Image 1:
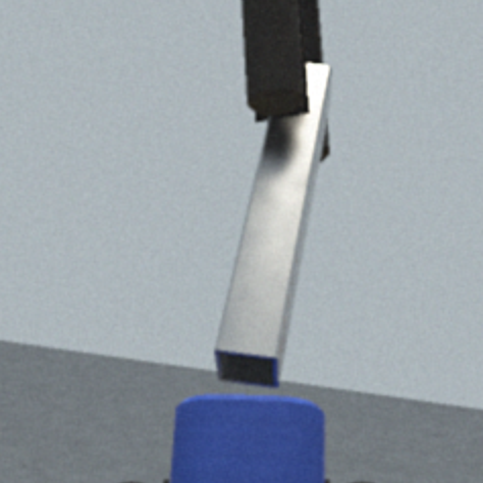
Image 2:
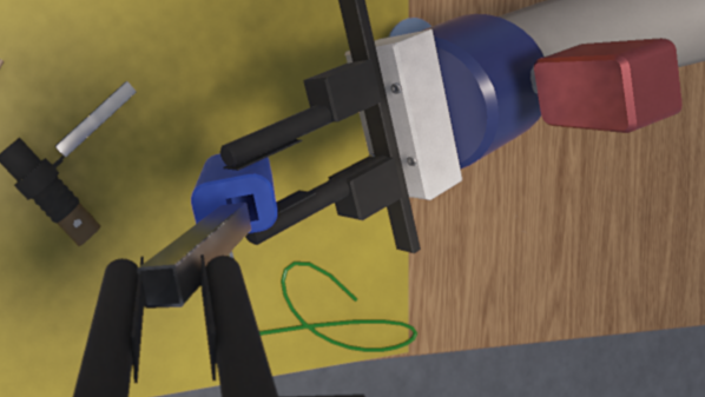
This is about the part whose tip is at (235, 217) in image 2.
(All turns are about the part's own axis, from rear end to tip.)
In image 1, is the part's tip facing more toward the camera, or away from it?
toward
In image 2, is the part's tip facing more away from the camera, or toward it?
away
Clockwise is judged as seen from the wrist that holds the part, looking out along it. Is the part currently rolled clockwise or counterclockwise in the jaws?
counterclockwise
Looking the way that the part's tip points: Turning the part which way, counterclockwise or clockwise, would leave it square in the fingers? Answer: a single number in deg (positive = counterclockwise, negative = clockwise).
-11
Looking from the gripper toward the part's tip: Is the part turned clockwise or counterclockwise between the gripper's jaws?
counterclockwise
